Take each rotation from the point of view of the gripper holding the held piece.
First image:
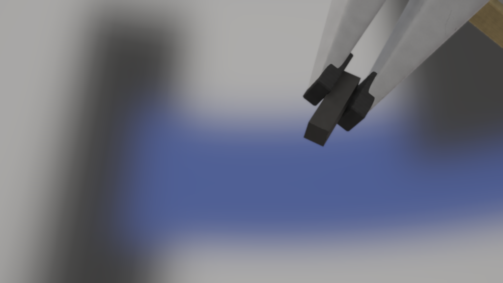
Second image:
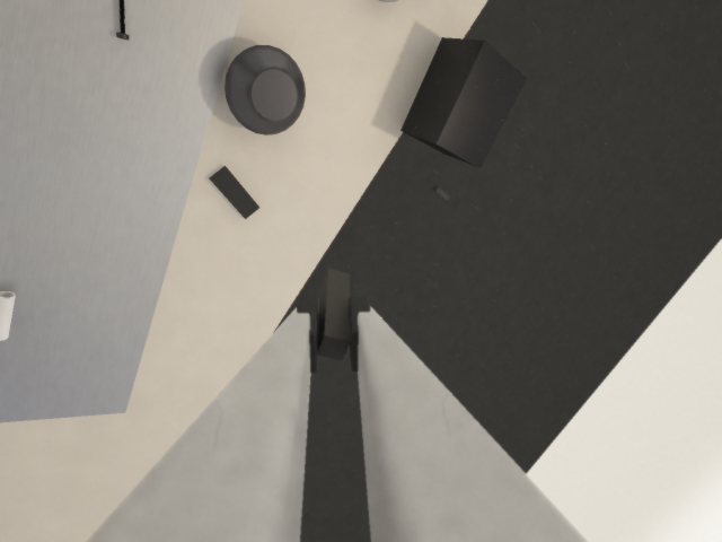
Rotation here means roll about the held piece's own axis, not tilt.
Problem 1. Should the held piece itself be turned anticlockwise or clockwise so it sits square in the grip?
Anticlockwise

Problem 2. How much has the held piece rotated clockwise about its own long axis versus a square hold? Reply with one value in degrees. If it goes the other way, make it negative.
19
